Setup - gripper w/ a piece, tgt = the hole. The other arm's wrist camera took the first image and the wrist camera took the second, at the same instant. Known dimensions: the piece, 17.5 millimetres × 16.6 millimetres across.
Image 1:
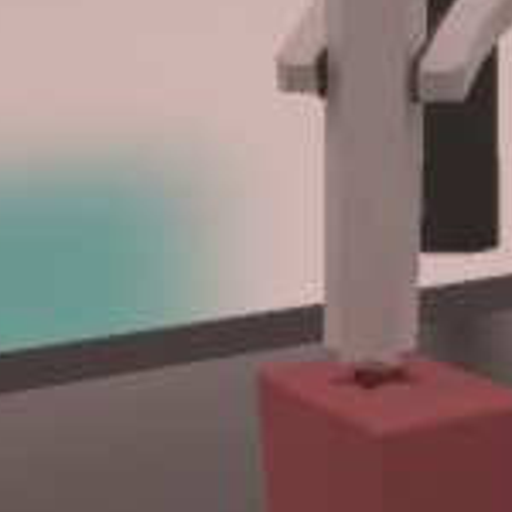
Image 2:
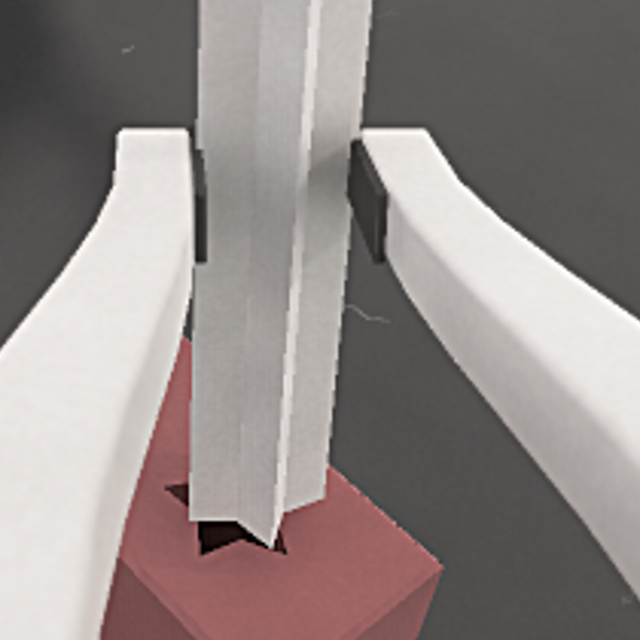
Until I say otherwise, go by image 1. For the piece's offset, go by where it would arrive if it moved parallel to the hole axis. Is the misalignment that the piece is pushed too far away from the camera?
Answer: Yes
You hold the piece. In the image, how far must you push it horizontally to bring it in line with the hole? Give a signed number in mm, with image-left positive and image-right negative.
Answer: -1 mm
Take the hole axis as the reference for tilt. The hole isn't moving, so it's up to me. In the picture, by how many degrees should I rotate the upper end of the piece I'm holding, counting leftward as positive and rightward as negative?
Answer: 4.0°
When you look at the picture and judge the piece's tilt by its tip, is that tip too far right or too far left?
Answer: The tip is too far left.
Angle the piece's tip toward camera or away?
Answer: toward
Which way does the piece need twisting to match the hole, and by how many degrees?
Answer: Counterclockwise, 28.4°
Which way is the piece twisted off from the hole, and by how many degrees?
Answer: Clockwise, 28.4°
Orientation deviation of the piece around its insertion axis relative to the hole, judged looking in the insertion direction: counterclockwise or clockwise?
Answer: clockwise
